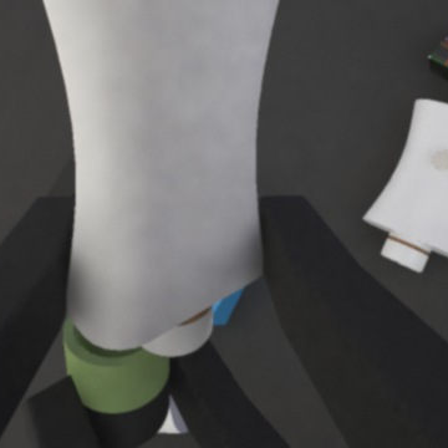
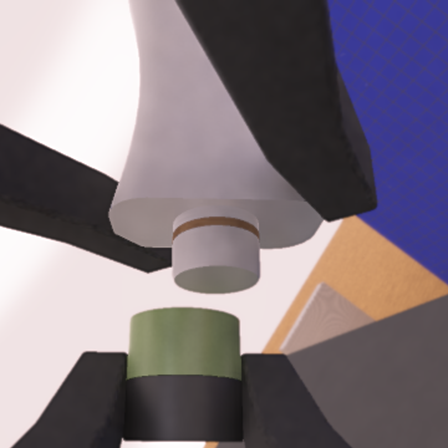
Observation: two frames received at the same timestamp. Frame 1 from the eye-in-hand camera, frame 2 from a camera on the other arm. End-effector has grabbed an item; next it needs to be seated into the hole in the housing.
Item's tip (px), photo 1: (171, 325)
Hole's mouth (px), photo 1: (116, 323)
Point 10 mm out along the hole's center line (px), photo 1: (114, 286)
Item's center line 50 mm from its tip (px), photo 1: (170, 84)
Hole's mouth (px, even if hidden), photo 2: (185, 322)
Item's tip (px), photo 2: (216, 281)
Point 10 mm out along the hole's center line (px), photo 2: (185, 277)
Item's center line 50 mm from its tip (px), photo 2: (214, 72)
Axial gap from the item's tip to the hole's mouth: 5.0 mm
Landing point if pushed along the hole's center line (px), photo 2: (216, 306)
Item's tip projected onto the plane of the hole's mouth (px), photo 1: (171, 344)

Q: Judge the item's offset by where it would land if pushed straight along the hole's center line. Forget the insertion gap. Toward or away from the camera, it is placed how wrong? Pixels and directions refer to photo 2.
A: Too much toward the camera

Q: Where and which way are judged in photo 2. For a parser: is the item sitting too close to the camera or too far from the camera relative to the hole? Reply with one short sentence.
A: It is too close to the camera.

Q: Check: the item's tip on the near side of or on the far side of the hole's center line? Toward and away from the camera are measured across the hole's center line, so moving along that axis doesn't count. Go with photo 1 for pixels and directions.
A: Near side

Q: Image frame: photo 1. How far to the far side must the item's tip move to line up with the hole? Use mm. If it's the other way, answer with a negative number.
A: +6.8
